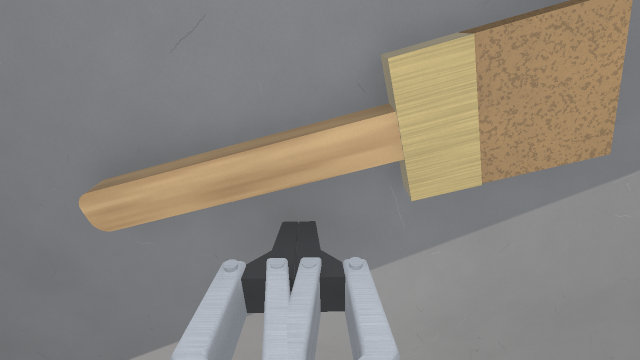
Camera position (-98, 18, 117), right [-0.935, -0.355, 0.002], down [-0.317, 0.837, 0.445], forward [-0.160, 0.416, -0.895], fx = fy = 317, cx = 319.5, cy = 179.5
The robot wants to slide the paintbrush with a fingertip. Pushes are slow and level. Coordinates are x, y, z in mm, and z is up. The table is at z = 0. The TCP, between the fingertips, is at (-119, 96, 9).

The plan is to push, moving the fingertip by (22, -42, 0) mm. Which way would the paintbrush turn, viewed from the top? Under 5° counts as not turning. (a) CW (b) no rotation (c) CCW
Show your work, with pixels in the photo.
The push goes from (299, 236) to (278, 127).
In the photo, it goes mostly up.
The center of mass is at (388, 133).
The push's line passes left of the center of mass.
Pushing up, left of the center of mass, turns it clockwise.
Answer: a

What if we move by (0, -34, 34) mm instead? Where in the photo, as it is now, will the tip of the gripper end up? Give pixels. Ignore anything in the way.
(333, 216)

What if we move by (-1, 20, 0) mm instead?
(287, 272)

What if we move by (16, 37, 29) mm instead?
(223, 347)
